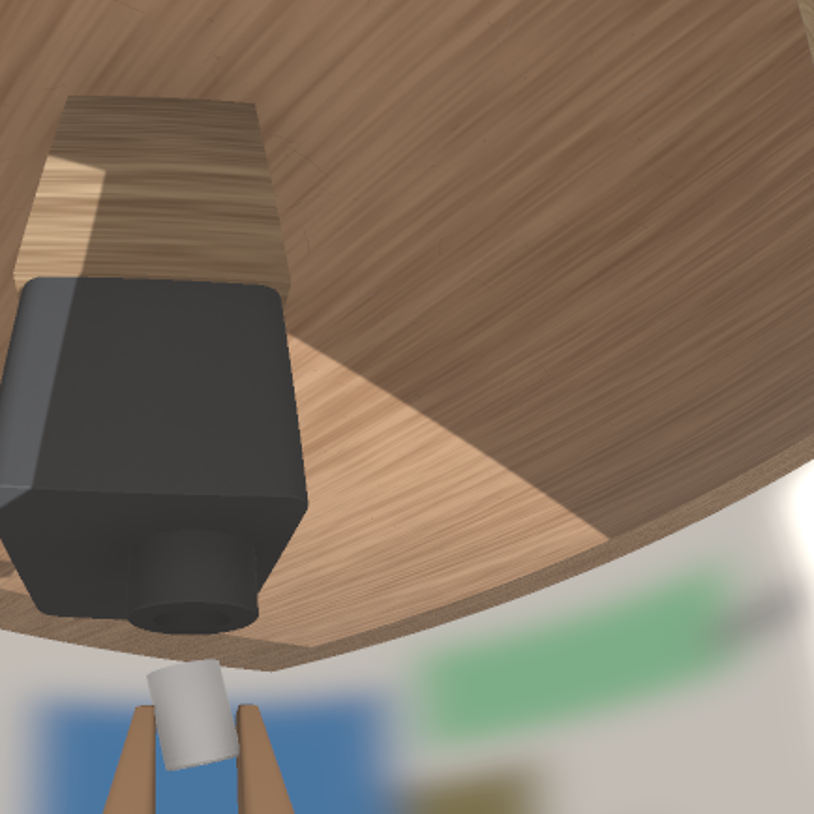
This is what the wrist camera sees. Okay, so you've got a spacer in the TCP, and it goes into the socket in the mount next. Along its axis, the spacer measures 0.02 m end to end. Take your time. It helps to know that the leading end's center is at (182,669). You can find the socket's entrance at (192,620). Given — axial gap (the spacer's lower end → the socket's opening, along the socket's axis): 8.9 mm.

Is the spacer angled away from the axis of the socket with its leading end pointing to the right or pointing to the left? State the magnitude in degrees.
12 degrees left
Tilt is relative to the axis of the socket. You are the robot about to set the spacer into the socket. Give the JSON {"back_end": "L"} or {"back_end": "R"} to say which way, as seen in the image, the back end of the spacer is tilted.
{"back_end": "R"}
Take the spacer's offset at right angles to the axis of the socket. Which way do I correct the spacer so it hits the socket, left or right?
right
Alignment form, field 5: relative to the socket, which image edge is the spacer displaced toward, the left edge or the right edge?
Left edge
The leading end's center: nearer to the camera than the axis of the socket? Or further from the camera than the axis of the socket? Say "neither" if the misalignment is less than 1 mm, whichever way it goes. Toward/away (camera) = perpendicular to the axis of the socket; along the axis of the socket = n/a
further
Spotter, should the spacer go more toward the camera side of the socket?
Yes
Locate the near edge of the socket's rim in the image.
(192,609)
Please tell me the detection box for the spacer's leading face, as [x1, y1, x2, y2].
[146, 659, 219, 678]
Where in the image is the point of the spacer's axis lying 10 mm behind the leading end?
(193,717)
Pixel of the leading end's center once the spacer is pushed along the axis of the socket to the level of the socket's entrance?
(182,627)
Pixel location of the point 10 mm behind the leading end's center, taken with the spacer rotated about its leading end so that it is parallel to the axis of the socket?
(182,718)
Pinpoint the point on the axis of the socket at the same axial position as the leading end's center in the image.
(192,664)
